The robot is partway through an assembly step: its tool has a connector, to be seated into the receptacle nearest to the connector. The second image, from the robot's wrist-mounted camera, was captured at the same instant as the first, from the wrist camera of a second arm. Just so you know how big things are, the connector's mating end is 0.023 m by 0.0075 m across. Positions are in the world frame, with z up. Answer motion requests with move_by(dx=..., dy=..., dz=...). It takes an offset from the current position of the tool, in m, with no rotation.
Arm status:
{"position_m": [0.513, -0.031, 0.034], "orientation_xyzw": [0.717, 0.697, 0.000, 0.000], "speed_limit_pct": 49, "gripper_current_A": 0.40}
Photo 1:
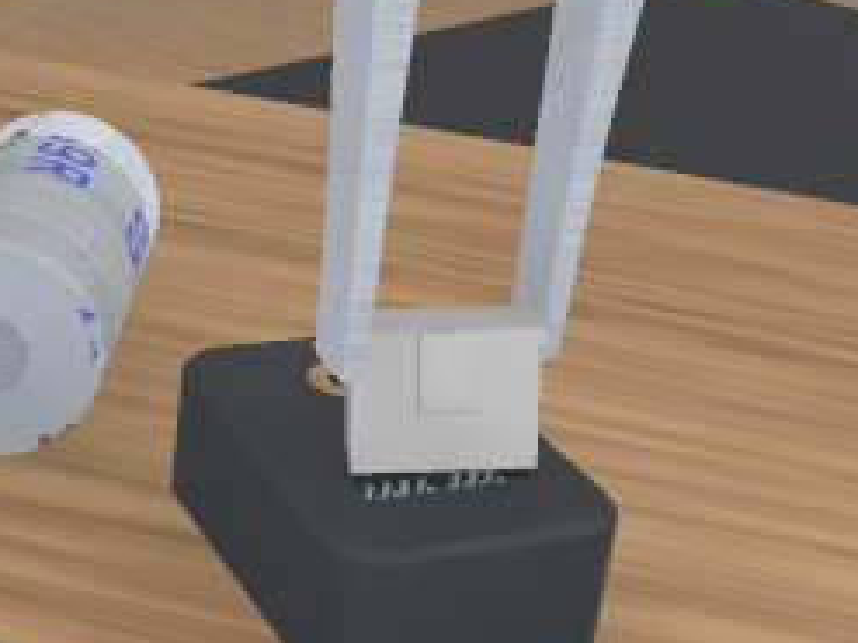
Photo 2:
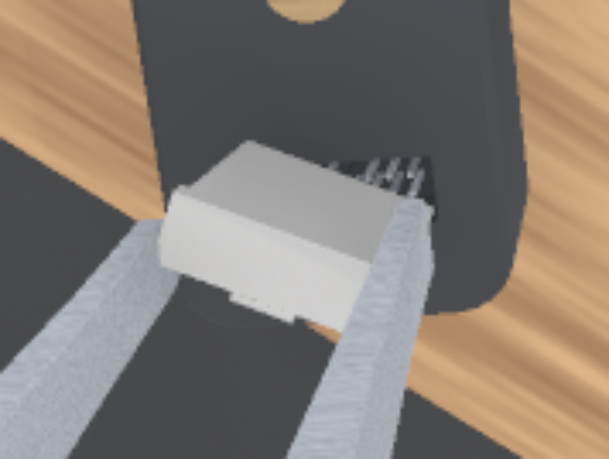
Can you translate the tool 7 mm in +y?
move_by(dx=0.000, dy=0.007, dz=0.000)
